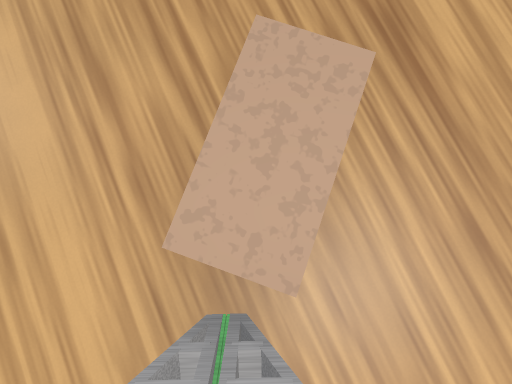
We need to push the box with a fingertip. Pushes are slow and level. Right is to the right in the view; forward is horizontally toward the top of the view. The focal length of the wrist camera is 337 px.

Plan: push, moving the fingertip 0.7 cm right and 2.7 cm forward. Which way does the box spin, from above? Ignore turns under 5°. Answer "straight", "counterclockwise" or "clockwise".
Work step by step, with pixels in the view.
The push goes from [227, 330] to [249, 244].
In the view, it goes mostly up.
The center of mass is at [272, 158]. Projected to the push's height, it's at [271, 165].
The push's line passes through the center of mass.
Pushing up, through the center of mass, slides it with almost no turn.
Answer: straight

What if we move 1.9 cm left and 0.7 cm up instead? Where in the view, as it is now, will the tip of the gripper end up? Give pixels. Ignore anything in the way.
[161, 335]
